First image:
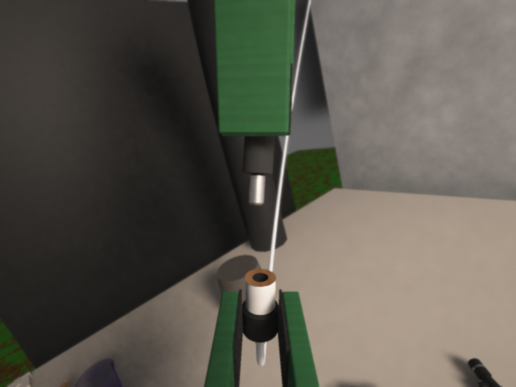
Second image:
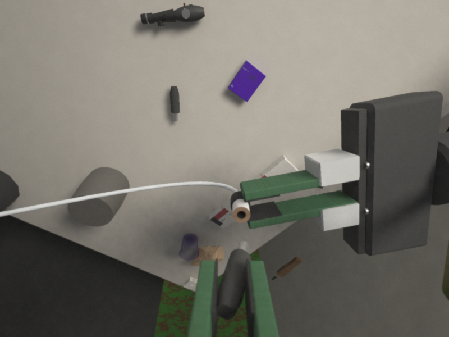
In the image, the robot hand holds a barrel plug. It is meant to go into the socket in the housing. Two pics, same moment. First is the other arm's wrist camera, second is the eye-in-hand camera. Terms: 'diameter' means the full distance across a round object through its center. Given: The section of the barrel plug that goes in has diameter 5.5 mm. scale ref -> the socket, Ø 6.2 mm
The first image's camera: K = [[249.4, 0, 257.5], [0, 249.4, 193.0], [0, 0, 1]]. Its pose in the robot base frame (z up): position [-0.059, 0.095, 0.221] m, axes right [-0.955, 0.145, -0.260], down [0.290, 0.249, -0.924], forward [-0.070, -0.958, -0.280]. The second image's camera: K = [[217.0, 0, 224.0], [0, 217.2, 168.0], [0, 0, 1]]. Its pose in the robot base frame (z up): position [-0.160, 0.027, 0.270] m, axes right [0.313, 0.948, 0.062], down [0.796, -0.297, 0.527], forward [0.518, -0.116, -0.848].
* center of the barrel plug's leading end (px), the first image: (255, 204)
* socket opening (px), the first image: (260, 277)
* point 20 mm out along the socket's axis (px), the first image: (260, 228)
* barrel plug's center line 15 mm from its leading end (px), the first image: (258, 162)
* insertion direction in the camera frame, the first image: [0.00, 0.97, 0.25]
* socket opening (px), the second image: (241, 214)
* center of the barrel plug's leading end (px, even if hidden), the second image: (244, 244)
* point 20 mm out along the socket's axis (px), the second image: (243, 232)
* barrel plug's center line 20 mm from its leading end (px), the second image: (236, 271)
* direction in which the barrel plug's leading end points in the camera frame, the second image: [0.26, -0.28, 0.93]
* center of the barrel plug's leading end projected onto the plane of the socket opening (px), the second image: (241, 217)
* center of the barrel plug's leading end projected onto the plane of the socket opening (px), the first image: (256, 277)
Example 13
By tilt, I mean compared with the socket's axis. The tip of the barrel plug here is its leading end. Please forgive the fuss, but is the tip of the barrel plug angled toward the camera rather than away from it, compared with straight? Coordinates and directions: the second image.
No
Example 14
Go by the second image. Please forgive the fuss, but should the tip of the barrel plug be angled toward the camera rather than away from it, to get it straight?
Yes
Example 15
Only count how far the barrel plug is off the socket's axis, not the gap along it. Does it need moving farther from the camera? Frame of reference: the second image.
No.
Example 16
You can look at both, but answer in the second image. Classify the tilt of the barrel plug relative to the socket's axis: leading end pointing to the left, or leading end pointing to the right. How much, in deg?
13° right
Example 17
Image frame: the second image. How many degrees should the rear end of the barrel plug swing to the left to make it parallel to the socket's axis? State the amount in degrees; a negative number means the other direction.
-13
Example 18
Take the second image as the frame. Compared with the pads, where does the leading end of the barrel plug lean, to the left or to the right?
right
